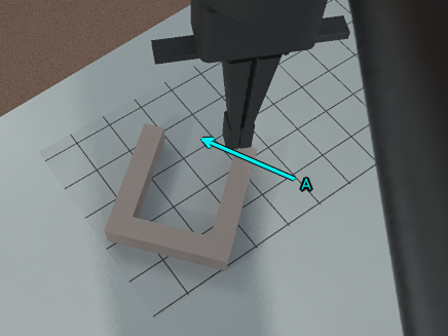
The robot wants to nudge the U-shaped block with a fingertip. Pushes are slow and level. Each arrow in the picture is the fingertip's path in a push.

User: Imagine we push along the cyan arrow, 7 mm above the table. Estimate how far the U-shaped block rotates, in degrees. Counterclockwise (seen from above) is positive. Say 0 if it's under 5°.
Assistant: 32
